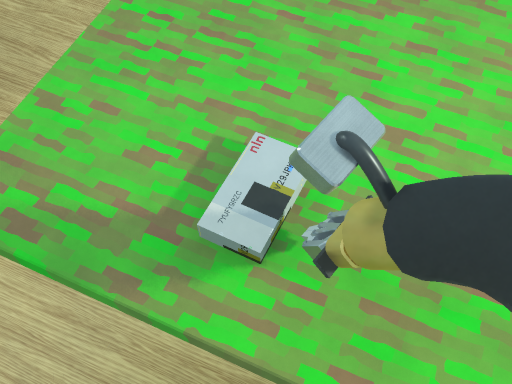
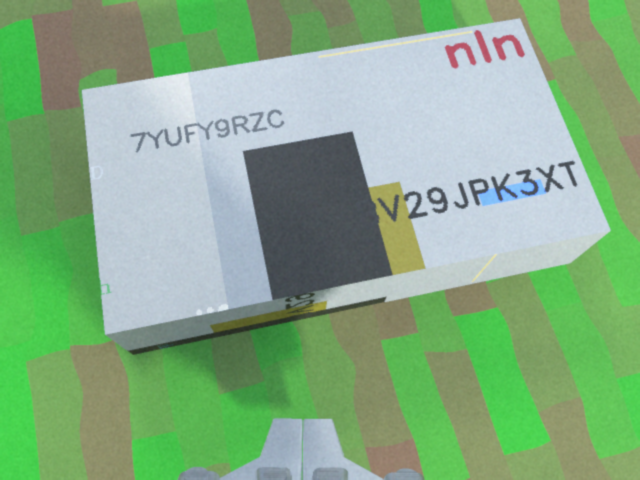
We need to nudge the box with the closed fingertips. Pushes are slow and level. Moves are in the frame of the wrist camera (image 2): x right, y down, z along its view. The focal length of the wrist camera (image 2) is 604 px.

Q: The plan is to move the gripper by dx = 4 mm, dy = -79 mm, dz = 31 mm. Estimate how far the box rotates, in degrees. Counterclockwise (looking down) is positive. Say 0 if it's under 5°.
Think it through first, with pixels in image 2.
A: The push goes from [302, 455] to [320, 143].
In image 2, it goes mostly up.
The center of mass is at [334, 179]. Projected to the push's height, it's at [335, 170].
The push's line passes left of the center of mass.
Pushing up, left of the center of mass, turns it clockwise.
Answer: -18
